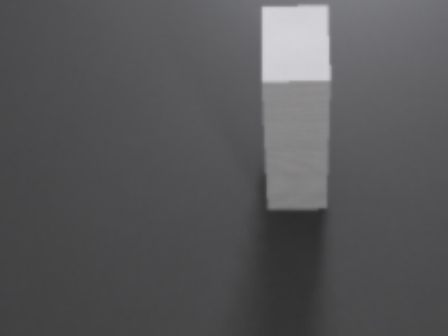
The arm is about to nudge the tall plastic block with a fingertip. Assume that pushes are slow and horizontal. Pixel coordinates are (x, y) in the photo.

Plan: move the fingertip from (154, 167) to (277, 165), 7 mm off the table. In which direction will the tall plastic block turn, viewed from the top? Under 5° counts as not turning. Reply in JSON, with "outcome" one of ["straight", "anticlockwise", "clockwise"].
{"outcome": "straight"}
